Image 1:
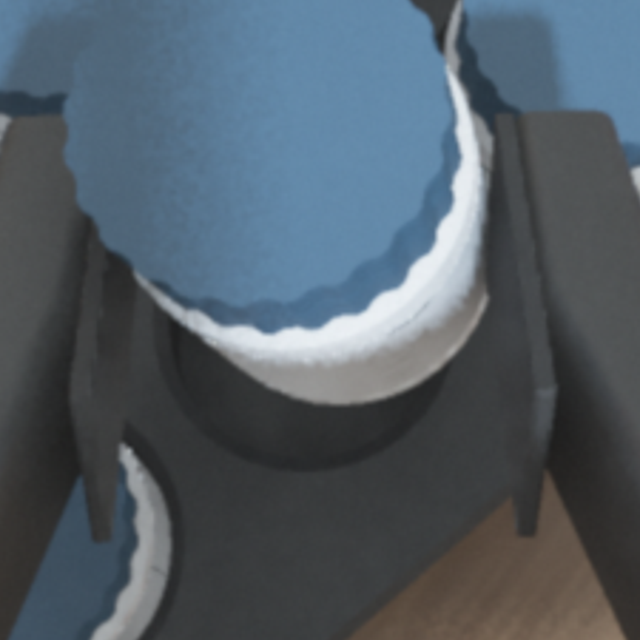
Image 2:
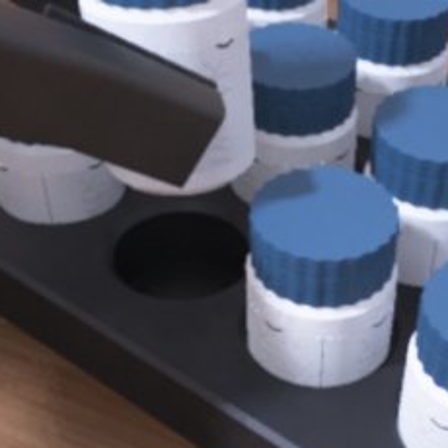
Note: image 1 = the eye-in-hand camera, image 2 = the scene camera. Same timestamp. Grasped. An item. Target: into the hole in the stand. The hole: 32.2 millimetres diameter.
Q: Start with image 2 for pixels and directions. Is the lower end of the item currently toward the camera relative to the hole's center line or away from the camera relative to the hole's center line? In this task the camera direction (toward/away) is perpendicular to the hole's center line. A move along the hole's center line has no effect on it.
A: toward
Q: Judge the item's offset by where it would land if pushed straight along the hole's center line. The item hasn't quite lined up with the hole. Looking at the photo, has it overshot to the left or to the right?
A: It has overshot to the right.
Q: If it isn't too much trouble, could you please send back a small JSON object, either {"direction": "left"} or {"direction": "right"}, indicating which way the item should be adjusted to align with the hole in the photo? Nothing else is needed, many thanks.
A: {"direction": "left"}
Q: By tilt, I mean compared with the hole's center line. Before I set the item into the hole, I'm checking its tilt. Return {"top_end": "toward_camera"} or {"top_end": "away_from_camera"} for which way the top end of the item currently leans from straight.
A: {"top_end": "away_from_camera"}
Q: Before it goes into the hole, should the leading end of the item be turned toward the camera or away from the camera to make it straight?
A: away
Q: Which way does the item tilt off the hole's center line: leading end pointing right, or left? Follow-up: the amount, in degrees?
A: 1.5° right
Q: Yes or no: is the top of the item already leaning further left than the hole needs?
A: yes
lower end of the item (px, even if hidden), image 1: (344, 255)
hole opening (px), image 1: (304, 318)
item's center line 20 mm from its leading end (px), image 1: (313, 206)
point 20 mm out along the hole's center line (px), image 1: (303, 280)
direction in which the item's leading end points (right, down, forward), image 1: [0.16, 0.27, 0.95]
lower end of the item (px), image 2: (182, 164)
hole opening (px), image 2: (181, 247)
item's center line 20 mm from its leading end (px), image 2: (171, 69)
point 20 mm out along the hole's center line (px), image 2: (175, 175)
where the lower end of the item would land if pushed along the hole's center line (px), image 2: (189, 259)
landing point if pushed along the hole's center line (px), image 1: (341, 307)
